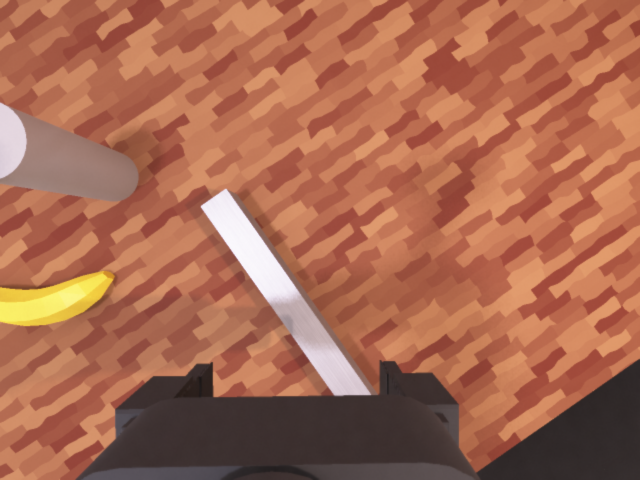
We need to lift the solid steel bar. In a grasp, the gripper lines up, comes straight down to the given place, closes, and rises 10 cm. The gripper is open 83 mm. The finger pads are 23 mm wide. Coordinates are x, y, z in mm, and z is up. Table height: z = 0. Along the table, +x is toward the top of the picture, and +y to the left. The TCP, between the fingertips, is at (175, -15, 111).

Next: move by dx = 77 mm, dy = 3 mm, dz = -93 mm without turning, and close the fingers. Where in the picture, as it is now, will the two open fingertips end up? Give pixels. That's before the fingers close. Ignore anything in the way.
(249, 231) and (350, 230)

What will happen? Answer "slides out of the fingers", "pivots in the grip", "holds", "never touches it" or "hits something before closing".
hits something before closing

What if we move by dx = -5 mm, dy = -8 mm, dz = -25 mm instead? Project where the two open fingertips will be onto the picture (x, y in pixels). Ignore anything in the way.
(241, 370) and (383, 368)

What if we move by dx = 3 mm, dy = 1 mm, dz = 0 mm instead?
(212, 378) and (378, 376)
